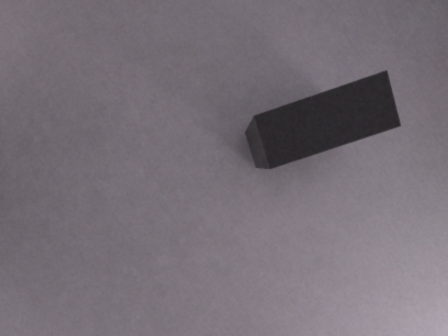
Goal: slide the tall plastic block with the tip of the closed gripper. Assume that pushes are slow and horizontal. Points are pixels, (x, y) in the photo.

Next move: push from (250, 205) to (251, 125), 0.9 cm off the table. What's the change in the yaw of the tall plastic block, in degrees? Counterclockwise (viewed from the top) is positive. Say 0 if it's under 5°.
-41
